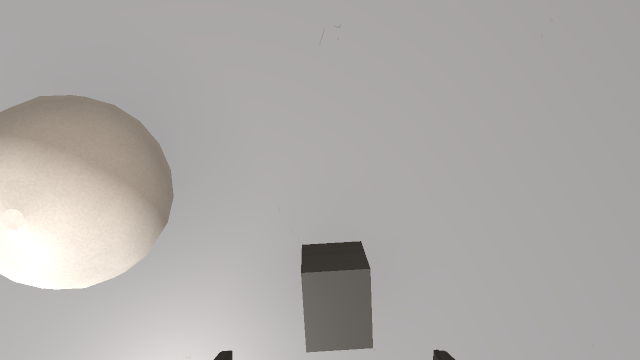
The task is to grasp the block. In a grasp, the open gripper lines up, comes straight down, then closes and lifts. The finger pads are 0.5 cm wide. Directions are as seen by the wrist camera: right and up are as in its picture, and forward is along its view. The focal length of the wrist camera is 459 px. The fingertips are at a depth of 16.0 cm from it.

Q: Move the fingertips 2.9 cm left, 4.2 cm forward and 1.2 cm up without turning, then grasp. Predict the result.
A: A finger hits the block on the way in.

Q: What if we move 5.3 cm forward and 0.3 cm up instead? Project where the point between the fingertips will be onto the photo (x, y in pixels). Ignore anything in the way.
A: (330, 305)

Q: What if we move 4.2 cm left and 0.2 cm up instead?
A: (213, 348)

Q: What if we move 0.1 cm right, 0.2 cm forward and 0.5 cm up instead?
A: (335, 339)
